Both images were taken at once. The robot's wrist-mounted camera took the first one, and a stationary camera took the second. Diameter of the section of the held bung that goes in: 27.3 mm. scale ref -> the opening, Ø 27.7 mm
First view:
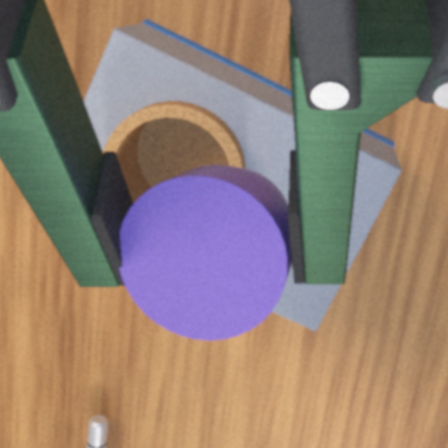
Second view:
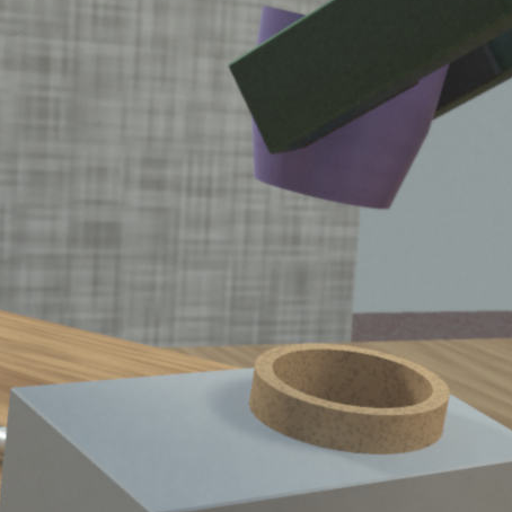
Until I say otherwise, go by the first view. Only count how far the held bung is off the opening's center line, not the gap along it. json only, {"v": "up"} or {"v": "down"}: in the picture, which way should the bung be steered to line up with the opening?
{"v": "up"}

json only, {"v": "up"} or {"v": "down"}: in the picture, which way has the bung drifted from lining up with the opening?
{"v": "down"}

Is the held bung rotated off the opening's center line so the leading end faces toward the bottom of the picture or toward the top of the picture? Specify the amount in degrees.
0 degrees

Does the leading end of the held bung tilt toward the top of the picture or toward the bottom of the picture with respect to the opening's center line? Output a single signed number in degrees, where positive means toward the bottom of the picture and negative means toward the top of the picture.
0

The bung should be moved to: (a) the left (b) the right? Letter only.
a

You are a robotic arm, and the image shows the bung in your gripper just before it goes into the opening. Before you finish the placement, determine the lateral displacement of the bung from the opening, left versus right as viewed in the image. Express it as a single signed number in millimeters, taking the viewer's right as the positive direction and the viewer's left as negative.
+19.4 mm

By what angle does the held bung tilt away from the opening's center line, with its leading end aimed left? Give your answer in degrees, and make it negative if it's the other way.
-8
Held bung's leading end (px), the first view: [238, 219]
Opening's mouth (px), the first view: [171, 175]
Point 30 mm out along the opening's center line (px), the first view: [143, 208]
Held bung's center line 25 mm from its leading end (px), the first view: [201, 260]
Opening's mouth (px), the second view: [353, 377]
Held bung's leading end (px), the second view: [322, 192]
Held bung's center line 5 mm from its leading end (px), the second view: [329, 160]
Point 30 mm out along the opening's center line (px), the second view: [382, 208]
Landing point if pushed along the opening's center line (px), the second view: [289, 402]
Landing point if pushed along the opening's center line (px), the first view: [254, 180]
